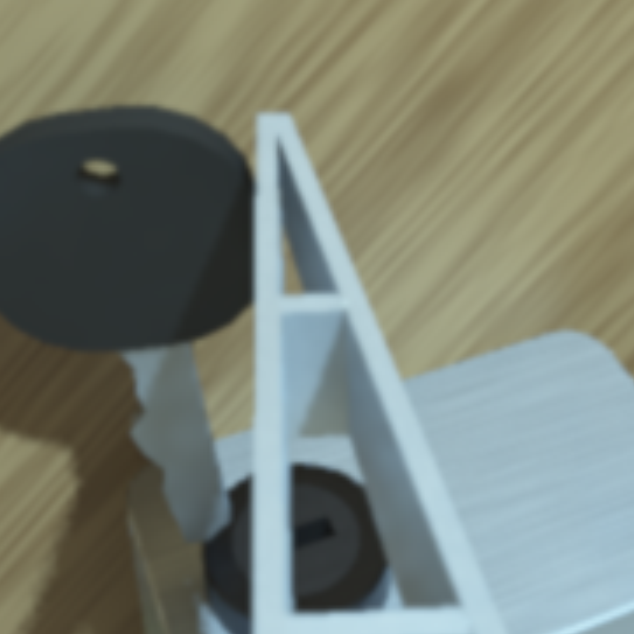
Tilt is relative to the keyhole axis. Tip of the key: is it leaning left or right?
Right.
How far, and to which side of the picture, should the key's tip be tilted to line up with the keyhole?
5° to the left
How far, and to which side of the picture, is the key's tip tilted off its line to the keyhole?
5° to the right
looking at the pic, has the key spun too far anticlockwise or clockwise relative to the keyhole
clockwise
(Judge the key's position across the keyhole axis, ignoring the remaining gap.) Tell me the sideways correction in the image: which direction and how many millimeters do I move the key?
Right, 10.9 mm
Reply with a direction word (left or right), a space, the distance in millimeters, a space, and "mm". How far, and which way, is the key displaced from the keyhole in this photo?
left 10.9 mm
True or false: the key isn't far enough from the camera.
False
